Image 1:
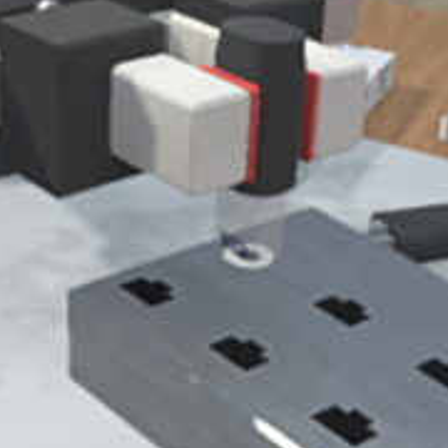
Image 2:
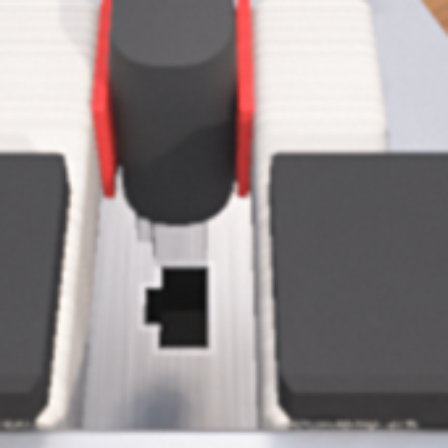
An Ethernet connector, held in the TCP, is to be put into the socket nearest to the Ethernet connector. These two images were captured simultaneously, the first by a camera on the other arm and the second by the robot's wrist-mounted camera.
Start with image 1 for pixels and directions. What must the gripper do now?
It's lined up and straight, so slide it straight in.
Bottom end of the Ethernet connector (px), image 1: (246, 250)
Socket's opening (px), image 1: (238, 353)
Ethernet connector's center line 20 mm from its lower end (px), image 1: (253, 154)
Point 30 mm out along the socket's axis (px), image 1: (248, 219)
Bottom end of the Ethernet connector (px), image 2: (181, 225)
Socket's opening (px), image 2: (184, 306)
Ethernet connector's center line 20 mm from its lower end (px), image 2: (177, 139)
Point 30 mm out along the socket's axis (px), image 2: (180, 199)
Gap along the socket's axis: 23.4 mm
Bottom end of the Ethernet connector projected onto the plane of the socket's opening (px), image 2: (185, 306)
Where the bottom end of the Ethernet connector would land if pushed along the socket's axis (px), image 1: (238, 353)

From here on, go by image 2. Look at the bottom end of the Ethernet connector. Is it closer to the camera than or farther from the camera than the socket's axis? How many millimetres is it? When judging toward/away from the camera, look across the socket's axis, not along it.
0.1 mm farther
